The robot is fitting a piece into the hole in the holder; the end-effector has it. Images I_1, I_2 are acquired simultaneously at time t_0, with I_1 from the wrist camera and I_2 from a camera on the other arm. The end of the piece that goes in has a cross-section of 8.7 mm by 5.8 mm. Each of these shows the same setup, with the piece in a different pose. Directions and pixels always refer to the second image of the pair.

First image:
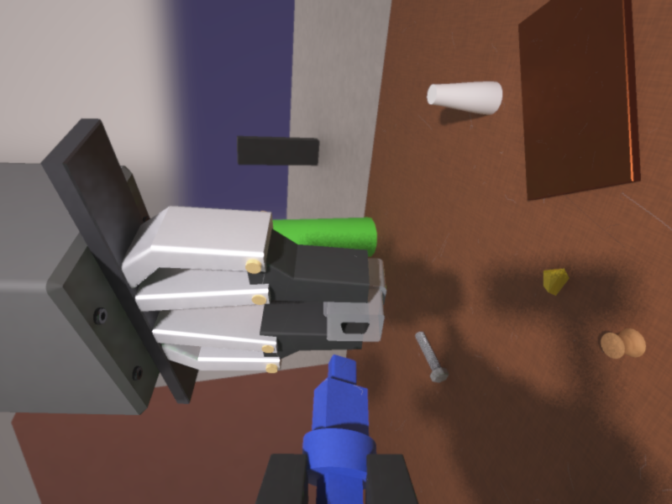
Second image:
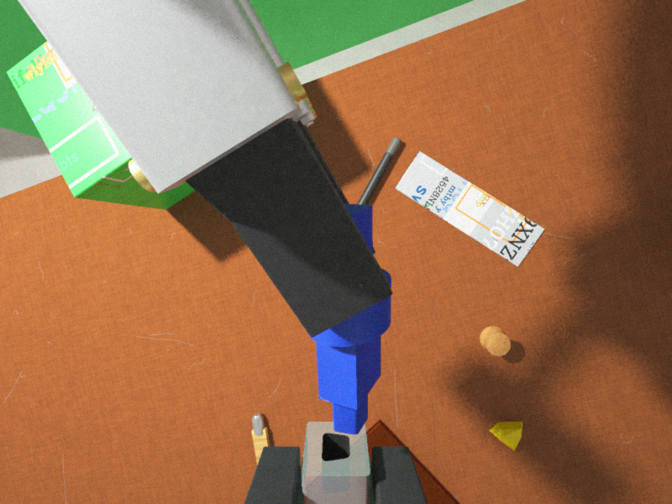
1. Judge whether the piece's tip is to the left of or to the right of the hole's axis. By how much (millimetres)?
right, 3.9 mm

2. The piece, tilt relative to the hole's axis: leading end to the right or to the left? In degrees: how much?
right, 2°

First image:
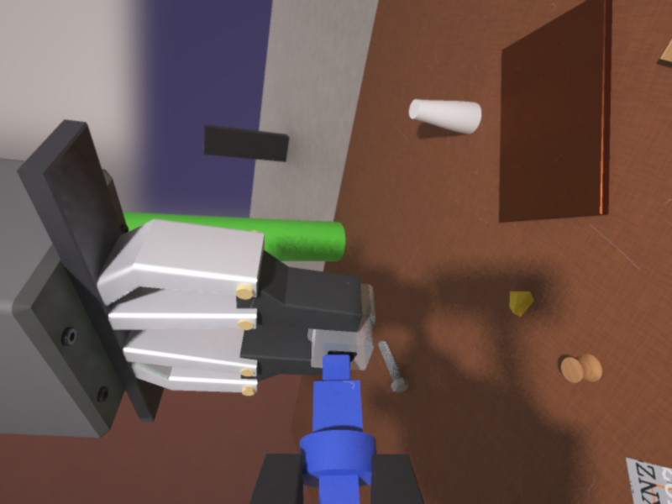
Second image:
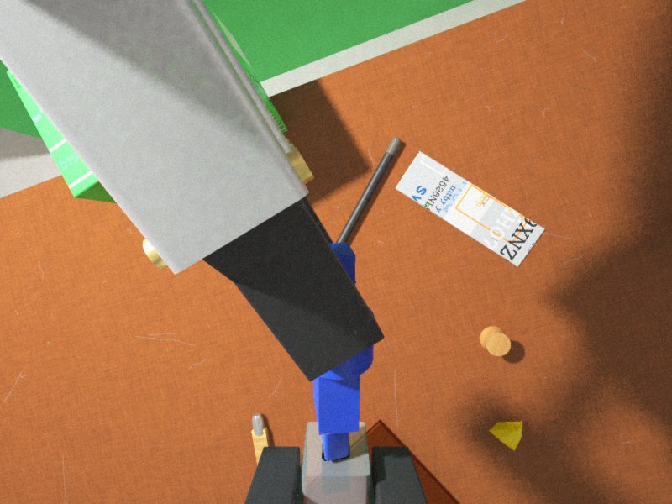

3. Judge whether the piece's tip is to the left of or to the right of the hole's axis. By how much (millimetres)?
left, 0.3 mm

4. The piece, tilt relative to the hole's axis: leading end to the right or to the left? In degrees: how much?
0°

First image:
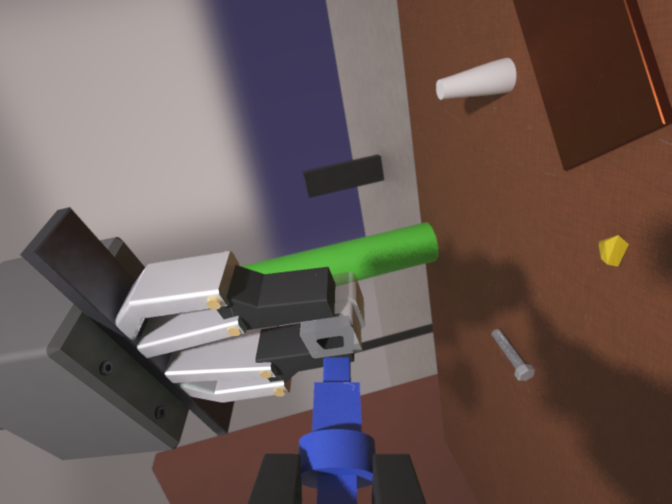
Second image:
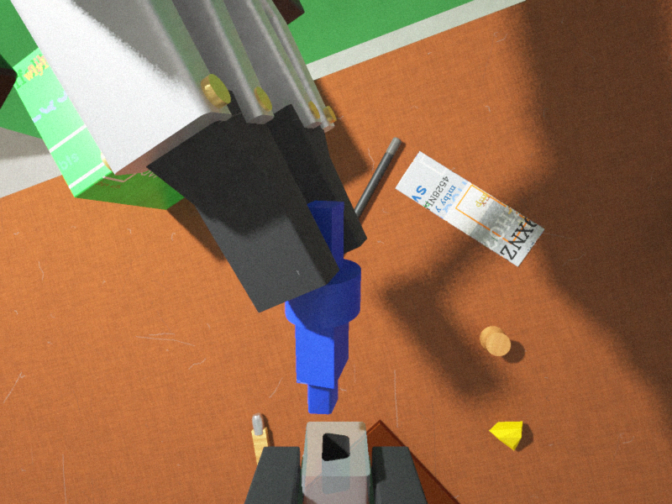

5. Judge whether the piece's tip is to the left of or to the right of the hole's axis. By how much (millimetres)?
left, 3.0 mm

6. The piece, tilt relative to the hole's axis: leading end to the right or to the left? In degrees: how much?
0°
